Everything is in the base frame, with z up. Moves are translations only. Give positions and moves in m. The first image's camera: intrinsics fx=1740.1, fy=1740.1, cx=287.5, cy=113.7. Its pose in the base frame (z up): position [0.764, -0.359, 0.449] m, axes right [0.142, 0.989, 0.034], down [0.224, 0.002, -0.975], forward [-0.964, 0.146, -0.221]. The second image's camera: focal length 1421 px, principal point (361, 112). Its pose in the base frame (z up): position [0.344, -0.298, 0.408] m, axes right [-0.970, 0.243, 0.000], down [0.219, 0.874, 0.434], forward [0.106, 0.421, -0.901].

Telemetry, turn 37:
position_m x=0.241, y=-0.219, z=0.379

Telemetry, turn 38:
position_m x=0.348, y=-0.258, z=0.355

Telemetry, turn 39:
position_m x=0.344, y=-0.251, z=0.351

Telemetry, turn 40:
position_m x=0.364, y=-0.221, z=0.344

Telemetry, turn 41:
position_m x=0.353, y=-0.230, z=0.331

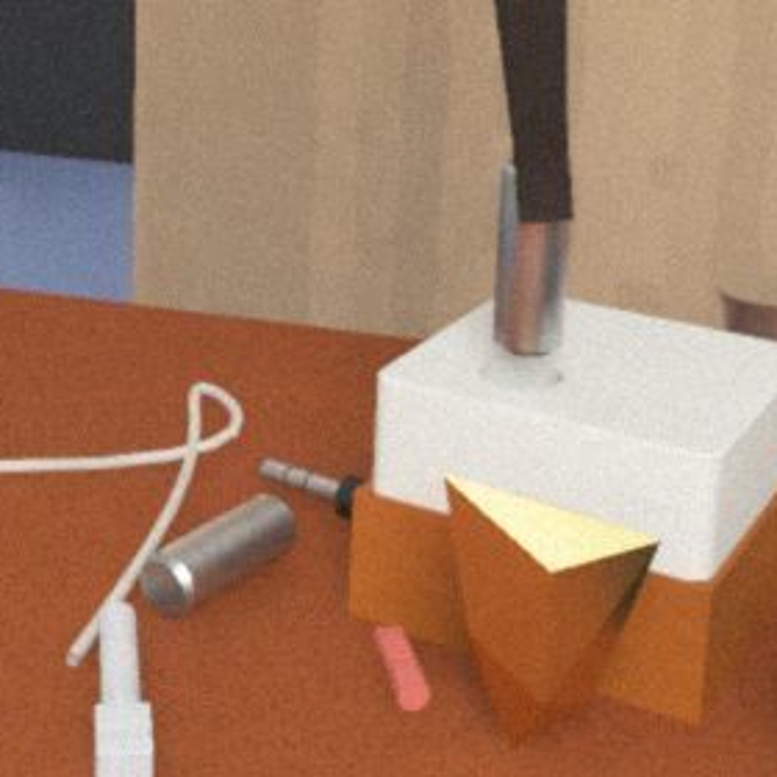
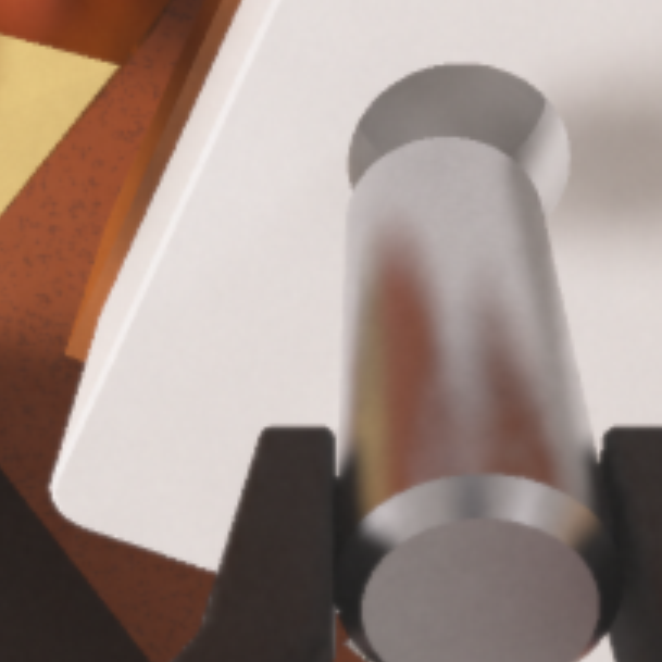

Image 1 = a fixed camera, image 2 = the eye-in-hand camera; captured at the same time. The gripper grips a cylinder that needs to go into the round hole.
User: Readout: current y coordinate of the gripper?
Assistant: -0.230 m
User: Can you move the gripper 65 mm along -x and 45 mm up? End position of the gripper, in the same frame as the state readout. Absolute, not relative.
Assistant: x=0.288, y=-0.230, z=0.376
